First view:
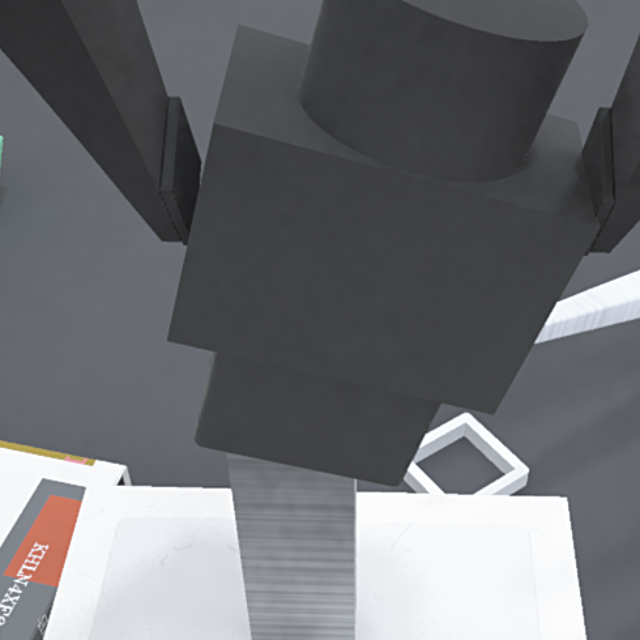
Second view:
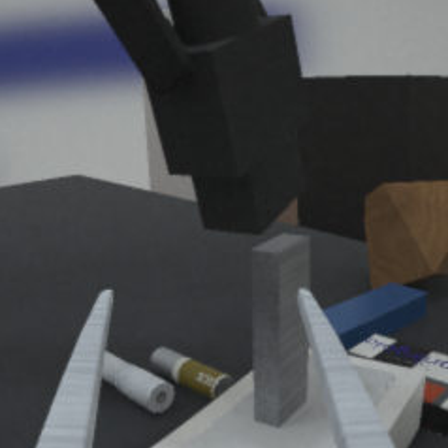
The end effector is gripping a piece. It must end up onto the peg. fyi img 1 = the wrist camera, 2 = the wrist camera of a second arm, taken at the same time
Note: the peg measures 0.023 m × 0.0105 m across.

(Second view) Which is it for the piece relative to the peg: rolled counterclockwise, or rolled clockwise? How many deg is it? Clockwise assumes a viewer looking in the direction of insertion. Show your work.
Across its bottom, its midline runs from (228, 205) to (285, 210)
Matched to the peg, that would run from (228, 205) to (285, 210)
So it's rolled about 0°
Answer: 0°

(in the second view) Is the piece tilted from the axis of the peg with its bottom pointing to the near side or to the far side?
Far side

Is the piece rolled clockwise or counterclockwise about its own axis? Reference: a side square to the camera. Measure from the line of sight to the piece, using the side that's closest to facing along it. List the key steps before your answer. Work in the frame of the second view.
Across its bottom, its midline runs from (228, 205) to (285, 210)
Square to the camera, that would run from (224, 214) to (288, 201)
So it's rolled about 33° clockwise
Answer: Clockwise

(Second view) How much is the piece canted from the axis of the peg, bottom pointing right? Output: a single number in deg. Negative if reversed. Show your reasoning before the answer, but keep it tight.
Bottom at (256, 207)
50 mm back along its center line: (226, 63)
If it were straight, that would be at (249, 58)
The difference has a component of 21.5 px left
At about 3.16 px/mm, that's 21.5 / 3.16 = 6.8 mm
Its tail end leans asin(6.8 / 50) = 8° that way, so its bottom points right
Answer: 8

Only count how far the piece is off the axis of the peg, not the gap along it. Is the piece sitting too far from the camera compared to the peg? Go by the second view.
Yes

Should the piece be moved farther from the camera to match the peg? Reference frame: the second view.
No
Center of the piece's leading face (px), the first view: (303, 417)
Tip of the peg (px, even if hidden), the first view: (292, 432)
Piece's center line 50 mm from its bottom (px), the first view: (391, 181)
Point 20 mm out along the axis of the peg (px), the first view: (287, 353)
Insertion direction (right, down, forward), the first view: [-0.02, 0.71, 0.71]
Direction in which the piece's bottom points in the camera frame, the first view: [-0.29, 0.67, 0.68]
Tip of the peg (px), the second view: (281, 242)
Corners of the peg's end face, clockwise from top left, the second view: (250, 249), (283, 233), (309, 236), (278, 253)
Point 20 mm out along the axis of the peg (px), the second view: (279, 184)
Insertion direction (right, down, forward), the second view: [0.06, 0.96, 0.26]
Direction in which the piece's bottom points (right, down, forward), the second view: [0.23, 0.86, 0.46]
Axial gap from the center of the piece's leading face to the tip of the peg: 12.2 mm
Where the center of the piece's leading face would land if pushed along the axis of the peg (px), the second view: (257, 242)
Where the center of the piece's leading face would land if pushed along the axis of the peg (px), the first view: (306, 464)
